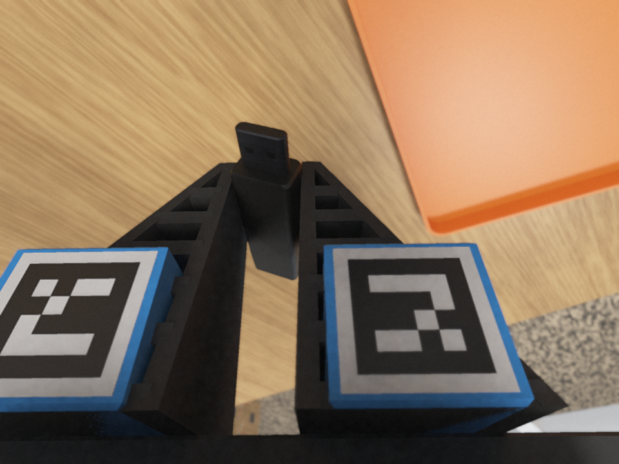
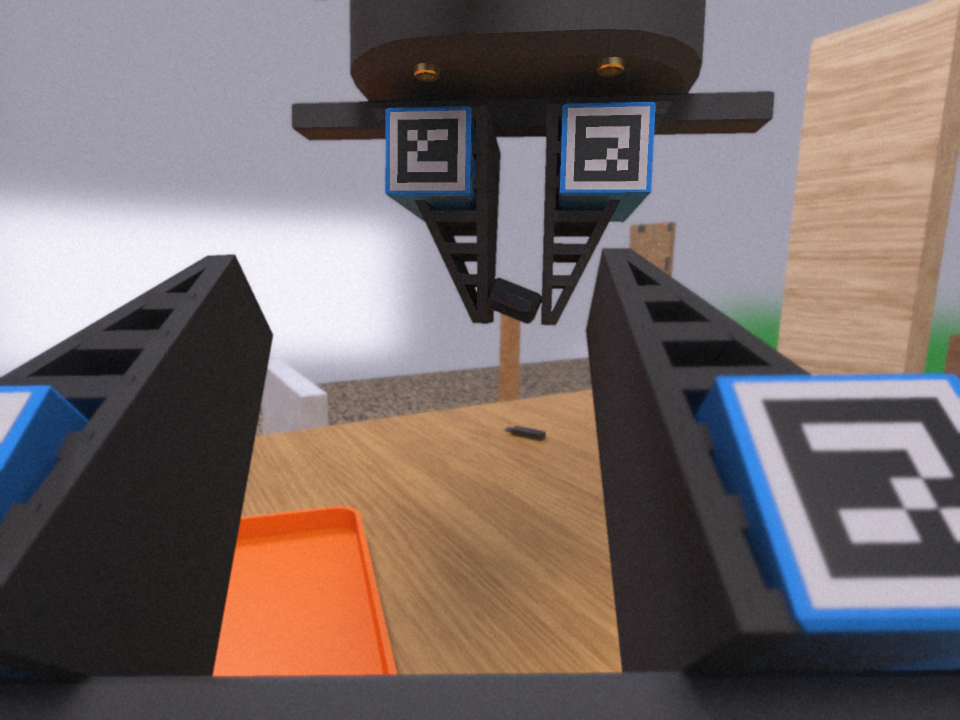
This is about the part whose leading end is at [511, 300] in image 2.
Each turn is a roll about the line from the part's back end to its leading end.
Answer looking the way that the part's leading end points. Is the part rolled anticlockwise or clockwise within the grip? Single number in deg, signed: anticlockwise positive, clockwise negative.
+21
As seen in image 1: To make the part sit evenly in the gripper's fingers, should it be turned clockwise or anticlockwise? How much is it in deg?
anticlockwise, 21°
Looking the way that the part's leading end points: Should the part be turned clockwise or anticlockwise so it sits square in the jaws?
clockwise
